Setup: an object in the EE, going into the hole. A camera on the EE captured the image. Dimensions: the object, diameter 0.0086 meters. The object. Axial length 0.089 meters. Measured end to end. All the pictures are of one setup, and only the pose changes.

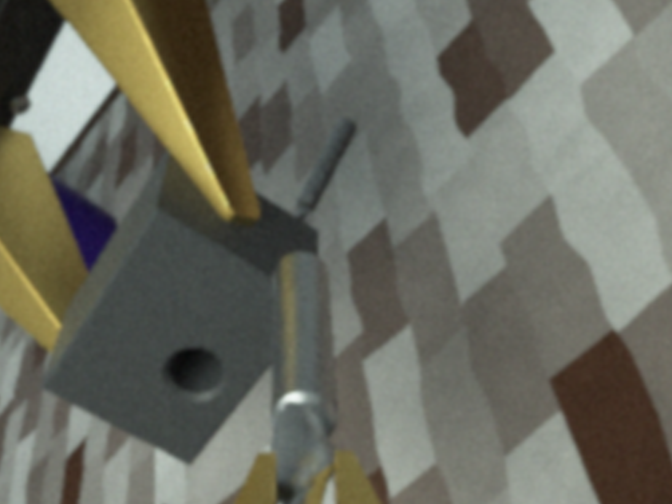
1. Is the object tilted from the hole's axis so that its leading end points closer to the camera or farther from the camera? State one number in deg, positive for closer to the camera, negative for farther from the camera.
-1.7
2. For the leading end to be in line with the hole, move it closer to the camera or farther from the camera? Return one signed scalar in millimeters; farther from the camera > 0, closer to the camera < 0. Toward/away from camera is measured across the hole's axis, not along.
21
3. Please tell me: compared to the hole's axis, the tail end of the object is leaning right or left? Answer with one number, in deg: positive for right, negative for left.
1.2
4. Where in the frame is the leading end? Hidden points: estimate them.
x=301, y=274

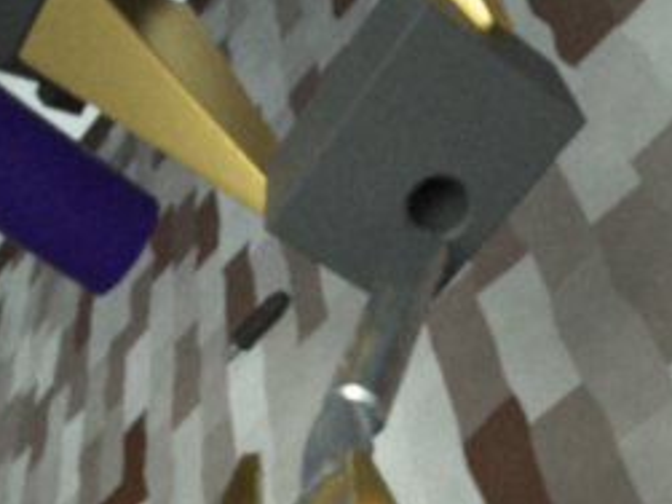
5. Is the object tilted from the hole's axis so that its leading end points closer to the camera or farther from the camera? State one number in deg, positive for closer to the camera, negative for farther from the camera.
0.8
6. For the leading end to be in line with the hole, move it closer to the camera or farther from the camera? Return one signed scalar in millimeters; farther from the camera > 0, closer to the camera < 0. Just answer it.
-3
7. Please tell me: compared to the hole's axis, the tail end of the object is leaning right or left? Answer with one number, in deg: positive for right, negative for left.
-18.2
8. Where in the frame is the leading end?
x=420, y=250

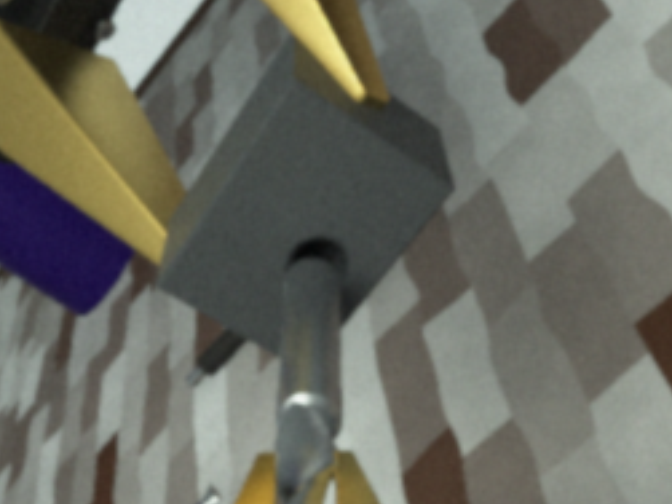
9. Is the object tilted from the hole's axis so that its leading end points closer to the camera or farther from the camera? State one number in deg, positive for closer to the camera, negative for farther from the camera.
-0.8
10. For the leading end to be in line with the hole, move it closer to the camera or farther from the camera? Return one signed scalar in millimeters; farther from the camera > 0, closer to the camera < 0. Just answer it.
1
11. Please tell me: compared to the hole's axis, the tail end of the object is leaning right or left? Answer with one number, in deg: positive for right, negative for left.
-0.9
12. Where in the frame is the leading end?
x=312, y=281

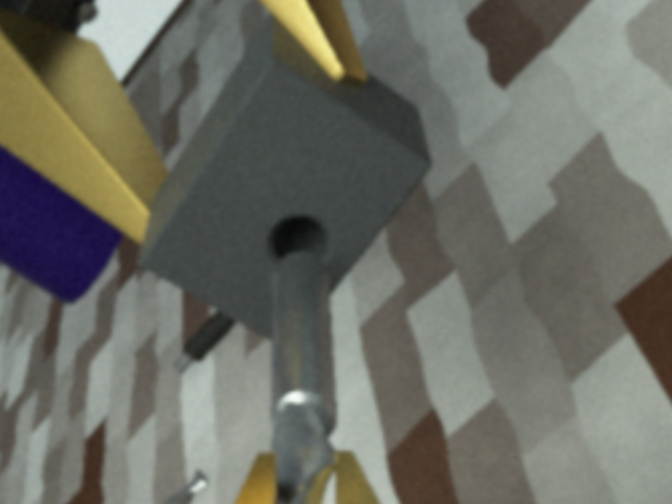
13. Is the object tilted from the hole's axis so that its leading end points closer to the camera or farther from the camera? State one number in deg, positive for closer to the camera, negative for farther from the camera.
0.0
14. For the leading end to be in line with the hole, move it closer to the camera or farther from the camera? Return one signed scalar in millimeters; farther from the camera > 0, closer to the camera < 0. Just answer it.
0
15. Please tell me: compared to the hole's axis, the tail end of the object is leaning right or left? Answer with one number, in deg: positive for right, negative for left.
0.0
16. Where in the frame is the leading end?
x=301, y=274

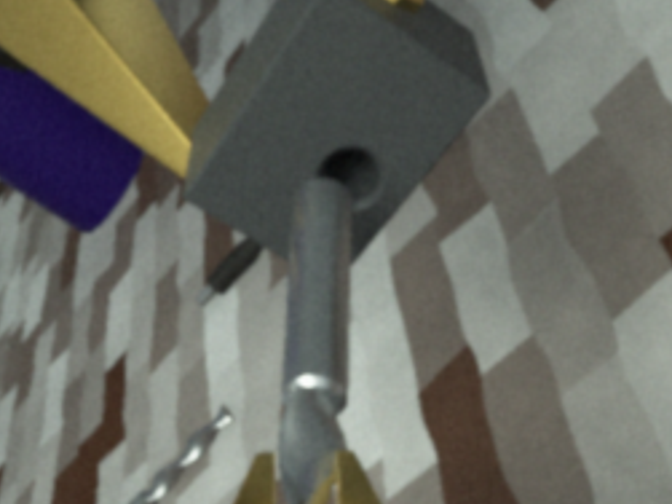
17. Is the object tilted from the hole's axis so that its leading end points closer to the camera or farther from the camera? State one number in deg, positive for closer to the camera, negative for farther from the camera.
10.8
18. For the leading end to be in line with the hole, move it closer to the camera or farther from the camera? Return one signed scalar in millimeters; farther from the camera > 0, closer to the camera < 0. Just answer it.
3
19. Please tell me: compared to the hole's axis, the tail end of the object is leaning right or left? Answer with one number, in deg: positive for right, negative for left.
-2.7
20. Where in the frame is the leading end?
x=322, y=198

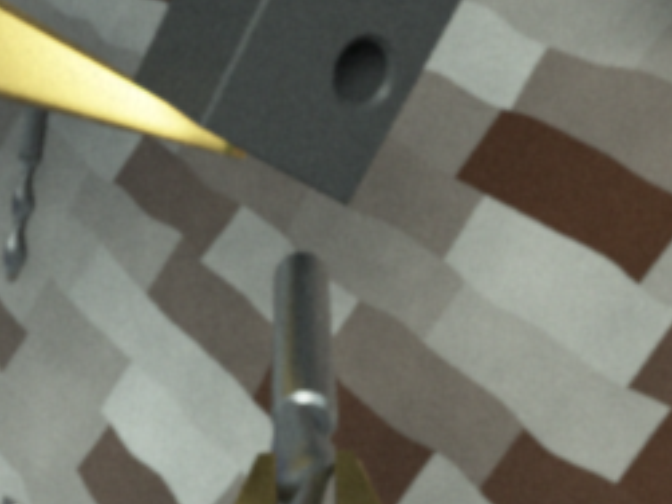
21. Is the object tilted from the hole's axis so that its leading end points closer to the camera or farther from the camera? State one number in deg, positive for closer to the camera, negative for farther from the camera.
-21.5
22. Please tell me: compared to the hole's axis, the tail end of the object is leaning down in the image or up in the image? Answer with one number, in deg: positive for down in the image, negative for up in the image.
18.3
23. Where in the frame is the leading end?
x=301, y=274
